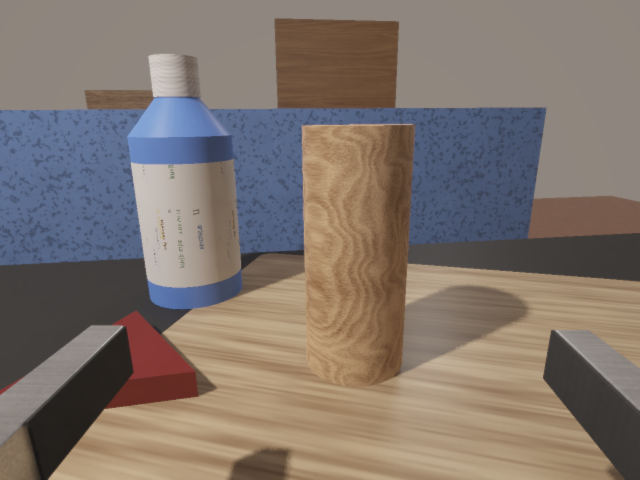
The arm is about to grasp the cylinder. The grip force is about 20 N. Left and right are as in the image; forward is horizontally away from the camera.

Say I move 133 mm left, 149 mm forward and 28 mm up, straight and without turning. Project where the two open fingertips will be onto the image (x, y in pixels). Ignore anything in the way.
(15, 175) and (192, 174)

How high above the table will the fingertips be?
84 mm

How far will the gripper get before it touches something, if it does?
About 88 mm

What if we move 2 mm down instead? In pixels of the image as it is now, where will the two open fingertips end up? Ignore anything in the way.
(131, 355) and (545, 360)

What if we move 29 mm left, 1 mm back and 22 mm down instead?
(35, 422) and (425, 429)
